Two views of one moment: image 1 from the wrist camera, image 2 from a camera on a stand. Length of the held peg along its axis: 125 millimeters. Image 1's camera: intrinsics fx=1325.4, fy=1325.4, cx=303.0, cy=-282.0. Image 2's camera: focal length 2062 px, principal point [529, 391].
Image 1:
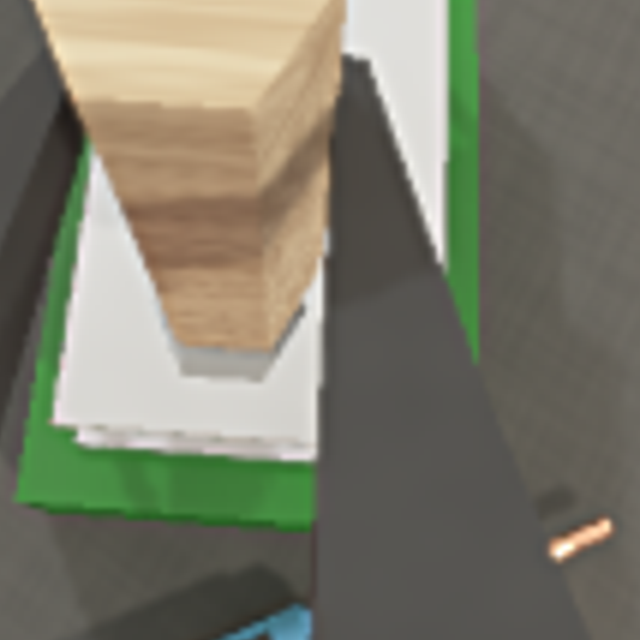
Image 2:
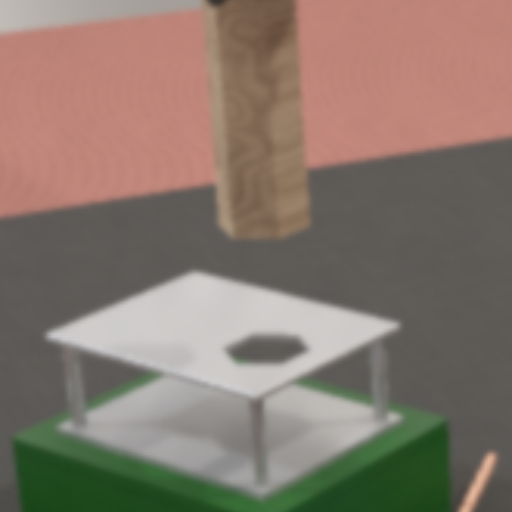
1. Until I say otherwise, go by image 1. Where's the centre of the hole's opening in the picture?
[229, 304]
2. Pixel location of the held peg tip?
[231, 263]
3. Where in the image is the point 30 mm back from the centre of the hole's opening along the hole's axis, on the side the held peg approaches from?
[222, 271]
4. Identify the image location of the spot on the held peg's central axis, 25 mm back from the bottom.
[225, 228]
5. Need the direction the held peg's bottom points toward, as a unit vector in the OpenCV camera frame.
[-0.01, 0.55, 0.83]
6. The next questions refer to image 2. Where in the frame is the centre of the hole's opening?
[267, 349]
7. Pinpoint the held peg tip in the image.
[264, 225]
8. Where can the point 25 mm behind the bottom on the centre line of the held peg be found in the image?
[259, 150]
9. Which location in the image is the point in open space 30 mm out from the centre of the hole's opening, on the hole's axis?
[260, 263]
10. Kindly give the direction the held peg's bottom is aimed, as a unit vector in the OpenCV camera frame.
[0.02, 0.92, 0.40]
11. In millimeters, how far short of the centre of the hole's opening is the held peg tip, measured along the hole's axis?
42.4 mm
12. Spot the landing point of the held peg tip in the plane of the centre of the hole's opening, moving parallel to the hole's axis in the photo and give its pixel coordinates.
[273, 347]
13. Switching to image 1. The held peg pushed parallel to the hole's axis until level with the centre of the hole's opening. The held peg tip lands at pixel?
[238, 310]
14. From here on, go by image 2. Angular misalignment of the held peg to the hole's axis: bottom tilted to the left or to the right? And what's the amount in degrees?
0°
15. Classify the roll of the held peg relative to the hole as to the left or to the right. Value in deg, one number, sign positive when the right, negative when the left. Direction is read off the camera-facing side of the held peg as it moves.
0
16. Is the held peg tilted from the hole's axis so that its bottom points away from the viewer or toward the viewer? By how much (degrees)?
0°
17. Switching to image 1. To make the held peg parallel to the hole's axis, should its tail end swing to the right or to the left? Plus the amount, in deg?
0°
